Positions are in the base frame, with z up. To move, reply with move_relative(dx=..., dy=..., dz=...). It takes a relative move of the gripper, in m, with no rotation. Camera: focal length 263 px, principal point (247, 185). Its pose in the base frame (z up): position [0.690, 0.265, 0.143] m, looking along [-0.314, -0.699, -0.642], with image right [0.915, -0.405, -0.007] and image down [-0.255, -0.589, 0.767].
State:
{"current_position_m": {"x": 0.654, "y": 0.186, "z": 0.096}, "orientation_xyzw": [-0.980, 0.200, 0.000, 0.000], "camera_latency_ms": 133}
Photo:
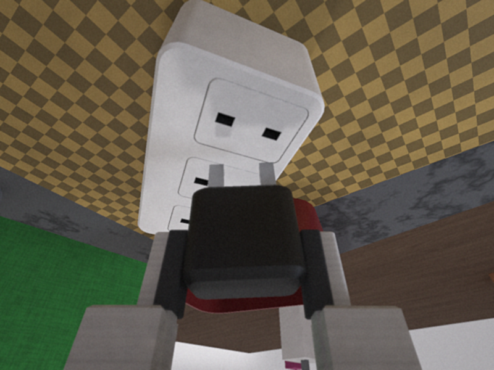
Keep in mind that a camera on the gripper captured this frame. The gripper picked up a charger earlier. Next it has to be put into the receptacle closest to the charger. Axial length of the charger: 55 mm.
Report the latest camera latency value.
133 ms

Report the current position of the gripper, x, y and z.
{"x": 0.654, "y": 0.186, "z": 0.096}

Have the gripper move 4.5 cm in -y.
move_relative(dx=0.000, dy=-0.045, dz=0.000)
